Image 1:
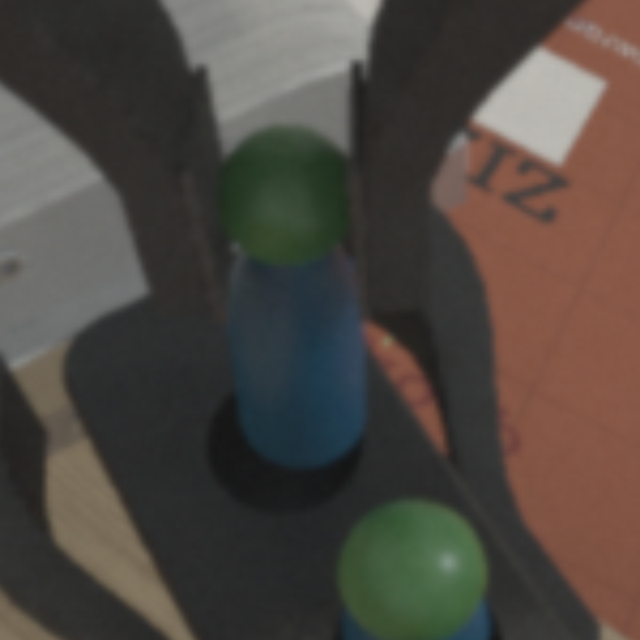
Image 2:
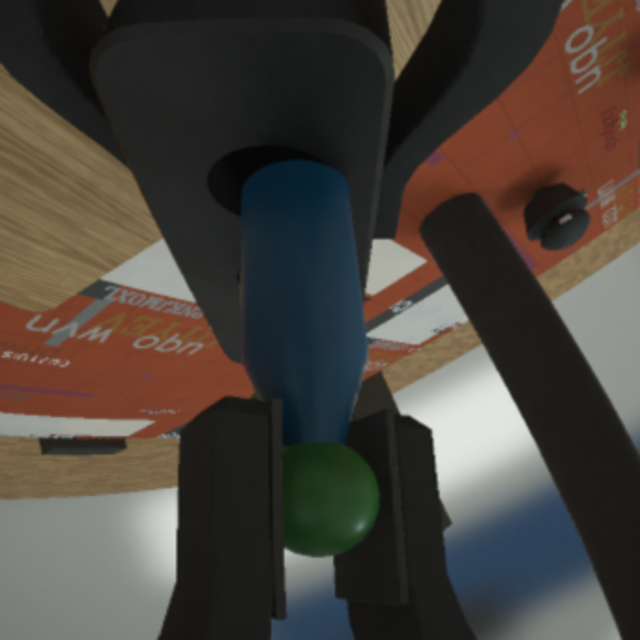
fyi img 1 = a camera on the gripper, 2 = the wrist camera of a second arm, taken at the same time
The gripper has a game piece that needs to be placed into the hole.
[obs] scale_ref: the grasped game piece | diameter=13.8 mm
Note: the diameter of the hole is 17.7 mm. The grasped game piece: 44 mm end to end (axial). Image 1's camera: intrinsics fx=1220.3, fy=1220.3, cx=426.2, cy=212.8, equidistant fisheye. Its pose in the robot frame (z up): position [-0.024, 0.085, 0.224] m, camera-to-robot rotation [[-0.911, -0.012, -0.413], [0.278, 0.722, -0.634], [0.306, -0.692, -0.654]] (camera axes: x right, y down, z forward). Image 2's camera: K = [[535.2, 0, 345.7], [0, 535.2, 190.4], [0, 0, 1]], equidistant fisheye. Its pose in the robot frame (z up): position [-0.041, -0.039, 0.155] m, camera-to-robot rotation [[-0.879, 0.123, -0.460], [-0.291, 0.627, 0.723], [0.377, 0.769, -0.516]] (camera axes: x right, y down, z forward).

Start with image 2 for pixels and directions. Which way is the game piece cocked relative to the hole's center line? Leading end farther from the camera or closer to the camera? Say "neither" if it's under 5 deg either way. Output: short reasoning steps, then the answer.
Leading end at (295, 191)
30 mm back along its center line: (310, 424)
If it were straight, that would be at (287, 426)
The difference has a component of 1.7 px closer to the camera
At about 1.72 px/mm, that's 1.7 / 1.72 = 1.0 mm
Its tail end leans asin(1.0 / 30) = 2° that way, so its leading end points farther from the camera
Final answer: neither
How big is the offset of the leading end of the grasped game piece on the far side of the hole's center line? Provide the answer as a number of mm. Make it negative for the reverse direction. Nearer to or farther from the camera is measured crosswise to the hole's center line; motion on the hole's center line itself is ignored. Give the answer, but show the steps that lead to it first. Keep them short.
Image 2: leading end at (295, 191), hole at (272, 188)
Image 1: leading end at (303, 414), hole at (284, 441)
Let g be the gap along the axis, d the offset away from image 2's camera, and s the offset to the right in image 2
s ≈ 3.0 mm
In image 2 it looks 0.3 mm out along the axis: 0.81 g + 0.58 d - 0.02 s = 0.3
In image 1 it looks 2.4 mm out along the axis: 0.44 g - 0.89 d + 0.15 s = 2.4
Solving: g = 1.5 mm, d = -1.5 mm
Final answer: -1.5
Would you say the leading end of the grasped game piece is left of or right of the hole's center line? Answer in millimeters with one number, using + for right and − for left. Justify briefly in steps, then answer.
Leading end at (295, 191), hole at (272, 188)
Gap along the axis ≈ 1.4 mm
Pushed straight in, it lands at (295, 182)
Its miss has a component of 22.7 px right
Scale that way ≈ 7.54 px/mm
Offset = 22.7 / 7.54 = 3.0 mm
Final answer: 3.0
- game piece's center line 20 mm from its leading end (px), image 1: (295, 312)
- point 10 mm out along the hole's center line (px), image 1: (274, 400)
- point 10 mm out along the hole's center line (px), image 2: (267, 254)
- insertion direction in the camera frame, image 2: [-0.02, -0.81, 0.58]
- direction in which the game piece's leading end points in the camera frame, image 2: [-0.10, -0.80, 0.59]
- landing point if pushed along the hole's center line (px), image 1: (304, 420)
